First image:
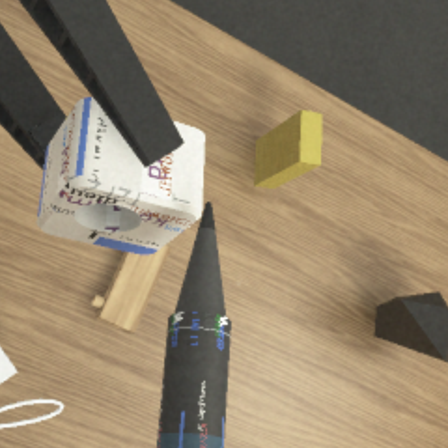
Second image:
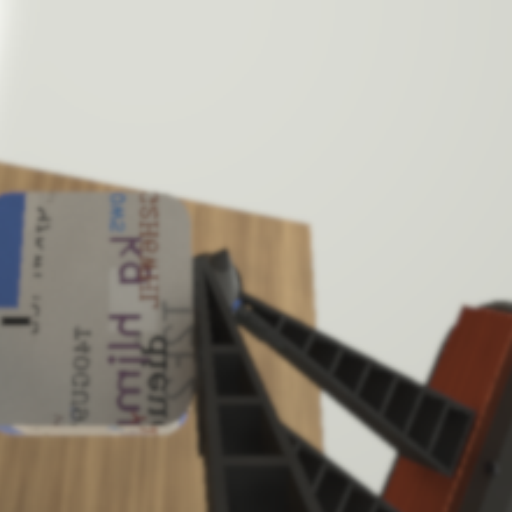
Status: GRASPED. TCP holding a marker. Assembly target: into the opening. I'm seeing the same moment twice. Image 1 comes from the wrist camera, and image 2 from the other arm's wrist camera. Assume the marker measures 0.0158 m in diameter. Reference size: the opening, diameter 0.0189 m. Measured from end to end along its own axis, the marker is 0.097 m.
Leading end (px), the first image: [208, 203]
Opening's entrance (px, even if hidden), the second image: [101, 346]
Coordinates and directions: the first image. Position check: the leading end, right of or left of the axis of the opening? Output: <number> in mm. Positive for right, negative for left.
+27
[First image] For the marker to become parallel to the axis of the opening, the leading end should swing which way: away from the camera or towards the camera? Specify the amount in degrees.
Away, 2.1 deg
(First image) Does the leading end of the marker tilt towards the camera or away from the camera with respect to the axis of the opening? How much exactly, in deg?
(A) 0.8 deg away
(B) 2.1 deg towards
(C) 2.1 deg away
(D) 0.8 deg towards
B
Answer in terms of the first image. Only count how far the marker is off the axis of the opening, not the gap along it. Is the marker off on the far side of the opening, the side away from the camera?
No
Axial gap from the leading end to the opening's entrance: 1 mm
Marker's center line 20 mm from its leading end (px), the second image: [215, 274]
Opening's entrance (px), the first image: [108, 218]
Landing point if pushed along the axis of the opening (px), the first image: [208, 200]
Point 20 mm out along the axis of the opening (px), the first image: [101, 285]
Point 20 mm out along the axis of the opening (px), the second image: [106, 359]
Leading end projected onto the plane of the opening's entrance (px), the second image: [225, 251]
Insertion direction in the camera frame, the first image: [0.02, -0.93, 0.38]
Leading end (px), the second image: [225, 251]
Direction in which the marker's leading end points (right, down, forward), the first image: [0.06, -0.94, 0.35]
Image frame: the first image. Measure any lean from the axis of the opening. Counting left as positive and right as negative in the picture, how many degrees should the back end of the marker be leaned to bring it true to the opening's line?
-1.9°
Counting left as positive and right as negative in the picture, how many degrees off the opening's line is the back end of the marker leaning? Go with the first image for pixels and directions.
1.9°
